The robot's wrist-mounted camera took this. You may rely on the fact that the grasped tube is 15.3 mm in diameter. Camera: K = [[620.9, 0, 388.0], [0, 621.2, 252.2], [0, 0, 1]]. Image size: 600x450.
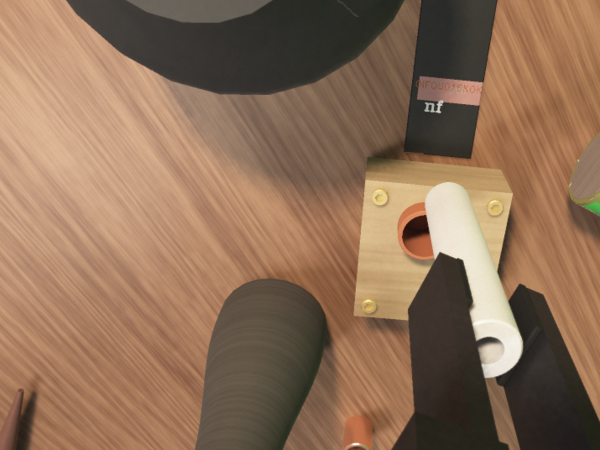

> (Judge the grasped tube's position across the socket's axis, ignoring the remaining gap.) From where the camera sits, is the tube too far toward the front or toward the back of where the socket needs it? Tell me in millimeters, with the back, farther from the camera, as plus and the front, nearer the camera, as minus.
-11 mm
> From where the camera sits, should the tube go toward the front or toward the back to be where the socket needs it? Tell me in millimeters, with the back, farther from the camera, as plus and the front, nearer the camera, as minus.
+11 mm
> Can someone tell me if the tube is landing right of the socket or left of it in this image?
It's landing right of it.
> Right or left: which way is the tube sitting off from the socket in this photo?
right
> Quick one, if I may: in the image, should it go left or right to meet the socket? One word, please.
left
